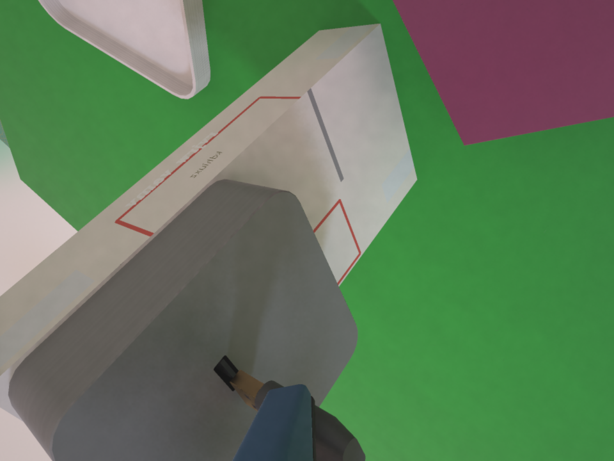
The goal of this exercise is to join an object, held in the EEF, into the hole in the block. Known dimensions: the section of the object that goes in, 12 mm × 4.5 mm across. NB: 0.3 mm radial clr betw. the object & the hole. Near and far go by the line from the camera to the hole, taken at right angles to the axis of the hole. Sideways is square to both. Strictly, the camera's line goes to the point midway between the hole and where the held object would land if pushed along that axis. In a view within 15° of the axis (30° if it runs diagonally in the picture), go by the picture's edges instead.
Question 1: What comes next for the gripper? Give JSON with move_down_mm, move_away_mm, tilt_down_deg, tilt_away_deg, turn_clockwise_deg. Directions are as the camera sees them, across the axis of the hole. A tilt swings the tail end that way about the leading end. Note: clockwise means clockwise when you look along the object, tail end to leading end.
{"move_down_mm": -1.0, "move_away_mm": -5.3, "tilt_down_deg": 0, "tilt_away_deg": 0, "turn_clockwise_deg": -3}

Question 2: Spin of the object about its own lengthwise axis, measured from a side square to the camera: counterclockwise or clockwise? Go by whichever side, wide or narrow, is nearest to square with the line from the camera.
Clockwise

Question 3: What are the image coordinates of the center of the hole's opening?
(229, 373)

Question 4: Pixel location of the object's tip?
(242, 386)

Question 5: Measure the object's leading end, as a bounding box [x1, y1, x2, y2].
[228, 368, 255, 404]

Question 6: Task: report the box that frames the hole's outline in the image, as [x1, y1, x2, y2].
[212, 354, 244, 392]

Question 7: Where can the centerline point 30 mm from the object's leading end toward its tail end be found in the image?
(324, 438)

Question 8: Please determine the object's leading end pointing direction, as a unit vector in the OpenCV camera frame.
[-0.75, -0.19, 0.63]

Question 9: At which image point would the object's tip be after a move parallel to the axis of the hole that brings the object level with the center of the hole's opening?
(237, 383)

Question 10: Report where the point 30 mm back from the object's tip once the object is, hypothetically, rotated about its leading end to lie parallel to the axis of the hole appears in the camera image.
(324, 438)
